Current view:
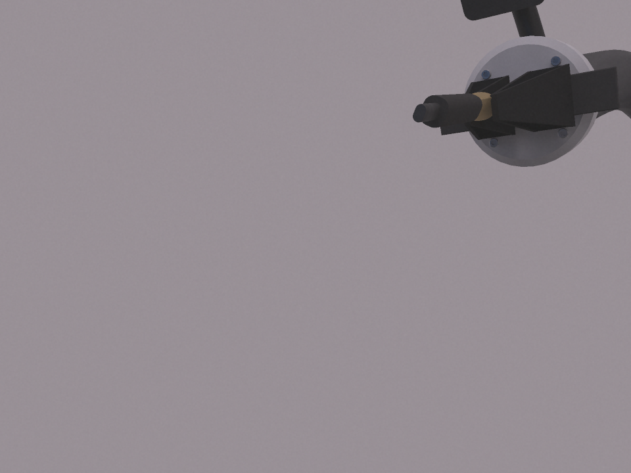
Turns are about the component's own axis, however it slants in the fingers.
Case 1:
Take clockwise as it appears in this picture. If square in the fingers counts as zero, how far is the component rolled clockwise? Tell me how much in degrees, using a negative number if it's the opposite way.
+32
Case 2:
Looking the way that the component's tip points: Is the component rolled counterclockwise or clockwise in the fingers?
counterclockwise
